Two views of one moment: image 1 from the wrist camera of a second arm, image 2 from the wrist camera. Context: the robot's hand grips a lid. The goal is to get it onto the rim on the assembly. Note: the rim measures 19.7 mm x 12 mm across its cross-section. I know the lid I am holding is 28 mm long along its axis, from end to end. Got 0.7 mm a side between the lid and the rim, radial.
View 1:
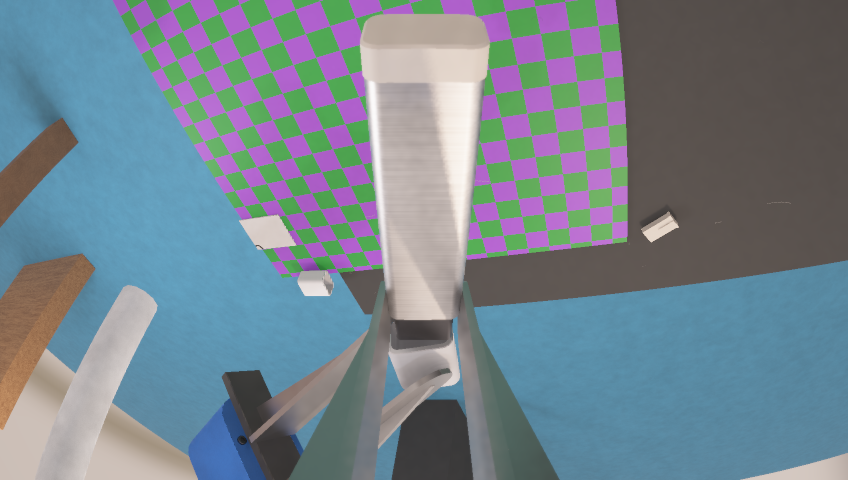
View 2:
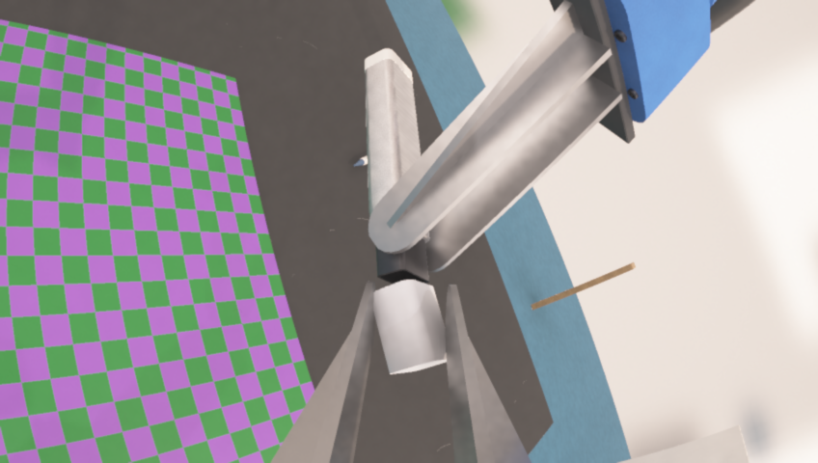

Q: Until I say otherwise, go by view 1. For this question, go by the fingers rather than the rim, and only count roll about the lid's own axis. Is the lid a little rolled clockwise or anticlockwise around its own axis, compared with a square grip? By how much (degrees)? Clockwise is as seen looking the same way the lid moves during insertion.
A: anticlockwise, 26°
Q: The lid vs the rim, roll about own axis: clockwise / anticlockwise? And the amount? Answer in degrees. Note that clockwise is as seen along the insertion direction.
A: clockwise, 4°
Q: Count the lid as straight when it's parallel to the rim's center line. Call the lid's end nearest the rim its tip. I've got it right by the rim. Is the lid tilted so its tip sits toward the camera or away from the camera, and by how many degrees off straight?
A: Tip away from the camera, 7°
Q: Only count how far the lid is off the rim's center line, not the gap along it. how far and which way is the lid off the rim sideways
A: 1.9 mm left
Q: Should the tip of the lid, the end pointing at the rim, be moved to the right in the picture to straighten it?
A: Yes
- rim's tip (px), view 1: (423,325)
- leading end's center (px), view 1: (418,332)
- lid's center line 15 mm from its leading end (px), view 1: (424,353)
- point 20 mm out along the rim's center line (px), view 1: (423,349)
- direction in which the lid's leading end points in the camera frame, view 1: [-0.15, -0.73, -0.67]
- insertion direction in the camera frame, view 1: [0.00, -0.64, -0.77]
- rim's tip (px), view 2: (403,279)
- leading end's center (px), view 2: (402,290)
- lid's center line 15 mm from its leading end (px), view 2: (413,330)
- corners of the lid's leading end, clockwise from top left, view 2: (364,294), (408,277), (436,286), (397,301)
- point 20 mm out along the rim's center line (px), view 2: (408,332)
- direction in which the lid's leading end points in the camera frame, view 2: [-0.26, -0.90, 0.36]
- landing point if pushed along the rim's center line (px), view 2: (401,278)
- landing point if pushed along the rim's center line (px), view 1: (418,325)
